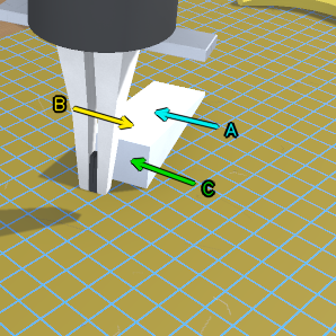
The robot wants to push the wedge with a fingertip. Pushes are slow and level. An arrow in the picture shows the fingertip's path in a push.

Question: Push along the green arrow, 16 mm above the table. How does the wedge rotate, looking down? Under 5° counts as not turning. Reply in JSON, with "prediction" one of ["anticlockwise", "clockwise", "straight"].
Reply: {"prediction": "clockwise"}

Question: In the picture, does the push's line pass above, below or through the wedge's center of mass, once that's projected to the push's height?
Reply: Below it

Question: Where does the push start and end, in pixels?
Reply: From [193, 183] to [133, 161]
